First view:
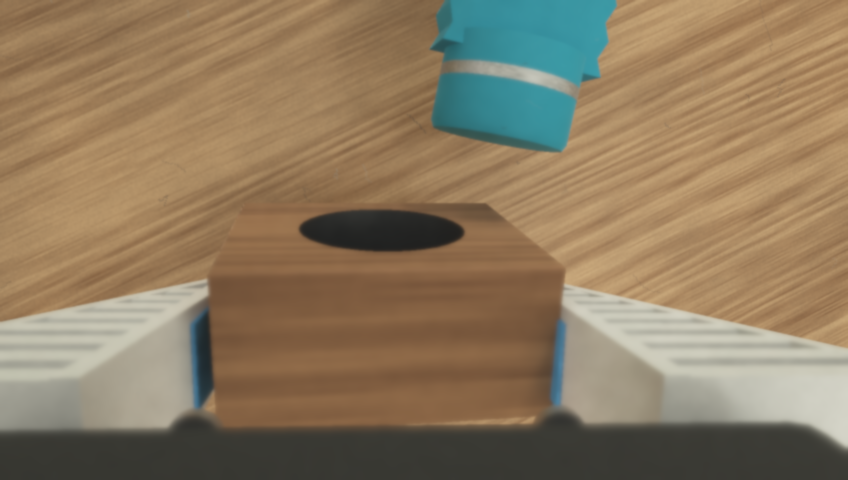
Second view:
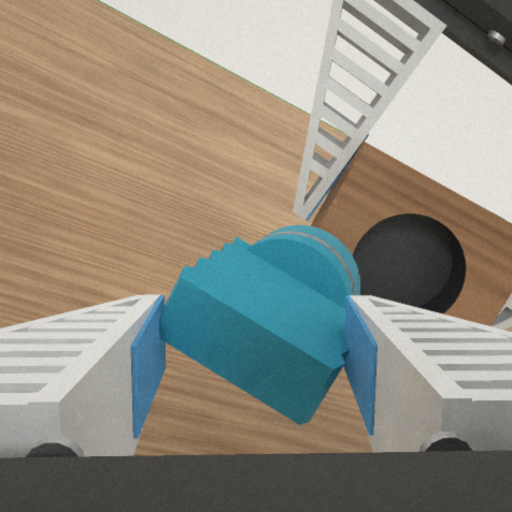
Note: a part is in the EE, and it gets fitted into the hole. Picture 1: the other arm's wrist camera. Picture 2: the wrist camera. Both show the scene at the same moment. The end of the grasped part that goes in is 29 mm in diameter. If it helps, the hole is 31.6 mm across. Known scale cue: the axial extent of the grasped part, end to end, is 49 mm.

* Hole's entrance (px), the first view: [382, 227]
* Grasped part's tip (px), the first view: [496, 139]
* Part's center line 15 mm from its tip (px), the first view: [511, 68]
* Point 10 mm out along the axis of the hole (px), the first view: [383, 176]
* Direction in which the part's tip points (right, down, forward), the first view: [-0.20, 0.97, 0.11]
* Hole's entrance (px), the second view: [407, 271]
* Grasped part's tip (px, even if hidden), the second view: [302, 281]
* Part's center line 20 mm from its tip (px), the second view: [282, 305]
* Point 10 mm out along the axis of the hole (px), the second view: [414, 279]
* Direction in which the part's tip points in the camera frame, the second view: [0.22, -0.21, 0.95]
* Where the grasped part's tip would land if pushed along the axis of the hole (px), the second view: [303, 268]
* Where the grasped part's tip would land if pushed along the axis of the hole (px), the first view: [491, 212]
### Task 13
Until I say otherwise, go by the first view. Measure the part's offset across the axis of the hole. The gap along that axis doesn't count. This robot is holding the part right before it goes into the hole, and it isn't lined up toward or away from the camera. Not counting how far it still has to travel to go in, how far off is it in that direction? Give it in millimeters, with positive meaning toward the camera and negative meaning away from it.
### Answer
-17.8 mm
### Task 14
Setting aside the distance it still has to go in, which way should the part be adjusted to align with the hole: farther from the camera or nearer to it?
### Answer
Nearer
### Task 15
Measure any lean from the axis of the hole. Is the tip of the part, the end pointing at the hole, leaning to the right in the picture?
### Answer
No
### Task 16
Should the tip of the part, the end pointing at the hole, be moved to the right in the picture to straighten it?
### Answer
Yes
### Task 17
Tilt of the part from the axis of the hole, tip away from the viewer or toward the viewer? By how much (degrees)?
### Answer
Toward, 10°
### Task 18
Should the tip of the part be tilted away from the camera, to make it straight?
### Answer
Yes
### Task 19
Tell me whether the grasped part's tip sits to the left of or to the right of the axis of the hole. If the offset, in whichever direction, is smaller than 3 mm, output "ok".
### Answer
Right
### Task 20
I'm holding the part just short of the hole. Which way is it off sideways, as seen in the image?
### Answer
Right.
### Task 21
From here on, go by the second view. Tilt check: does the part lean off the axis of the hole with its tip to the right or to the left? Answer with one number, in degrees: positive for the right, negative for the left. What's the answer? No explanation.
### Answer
13
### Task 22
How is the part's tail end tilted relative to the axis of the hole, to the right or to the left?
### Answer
Left
